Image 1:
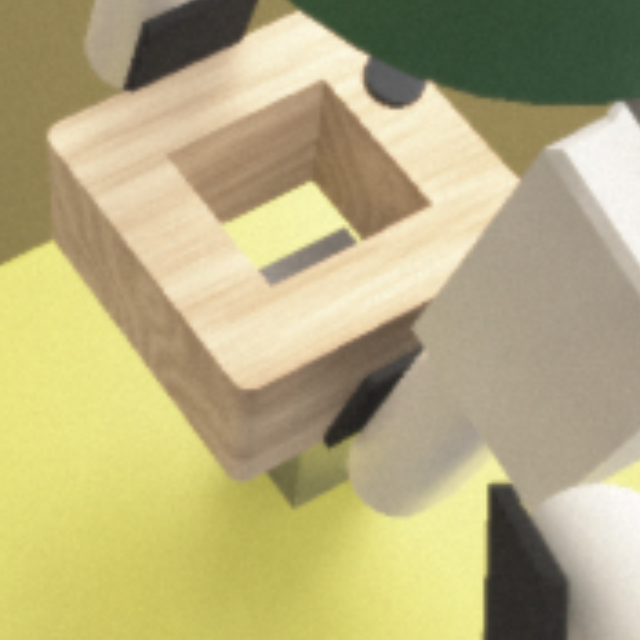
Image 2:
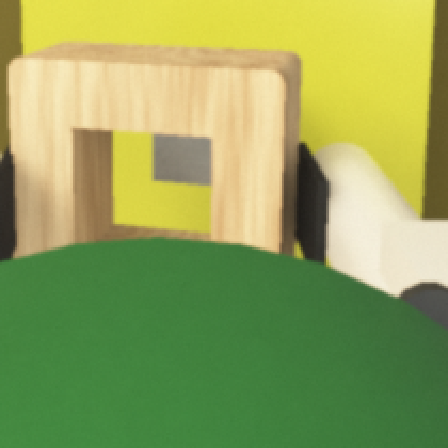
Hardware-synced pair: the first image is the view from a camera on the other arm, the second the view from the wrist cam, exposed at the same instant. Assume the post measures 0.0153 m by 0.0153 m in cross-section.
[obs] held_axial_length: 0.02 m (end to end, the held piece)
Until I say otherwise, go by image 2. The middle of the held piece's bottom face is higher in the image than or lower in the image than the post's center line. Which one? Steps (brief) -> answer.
Leading end at [173, 168], post at [194, 143]
Gap along the axis ≈ 2.3 mm
Pushed straight on, it lands at [177, 165]
Its miss has a component of 23.4 px toward the bottom of the picture
Scale that way ≈ 5.45 px/mm
Offset = 23.4 / 5.45 = 4.3 mm
=> lower

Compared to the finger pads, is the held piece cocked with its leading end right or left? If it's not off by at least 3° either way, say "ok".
right

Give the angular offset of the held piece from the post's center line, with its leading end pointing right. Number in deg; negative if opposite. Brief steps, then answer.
Leading end at [173, 168]
10 mm back along its center line: [158, 184]
If it were straight, that would be at [158, 184]
The difference has a component of 0.0 px right
At about 5.82 px/mm, that's 0.0 / 5.82 = 0.0 mm
Its rear end leans asin(0.0 / 10) = 0° that way
=> 0
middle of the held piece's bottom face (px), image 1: [287, 279]
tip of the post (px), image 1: [329, 293]
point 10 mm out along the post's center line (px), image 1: [335, 244]
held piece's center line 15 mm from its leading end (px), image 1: [295, 204]
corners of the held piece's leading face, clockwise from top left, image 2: [55, 40], [302, 51], [294, 299], [60, 271]
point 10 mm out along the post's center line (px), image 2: [179, 157]
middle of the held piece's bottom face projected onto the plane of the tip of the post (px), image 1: [286, 290]
